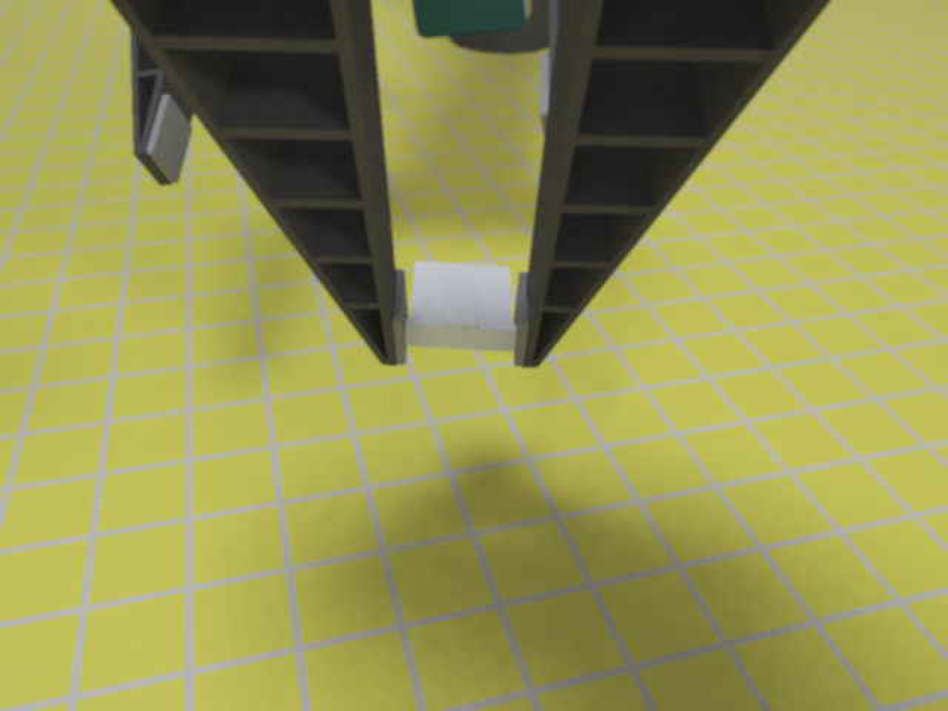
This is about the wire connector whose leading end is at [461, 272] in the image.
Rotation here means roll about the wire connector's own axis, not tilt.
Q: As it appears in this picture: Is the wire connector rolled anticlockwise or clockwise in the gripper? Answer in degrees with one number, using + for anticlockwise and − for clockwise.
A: -3
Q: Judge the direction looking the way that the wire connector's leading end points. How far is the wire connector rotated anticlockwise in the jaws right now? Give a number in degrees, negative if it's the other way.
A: -3
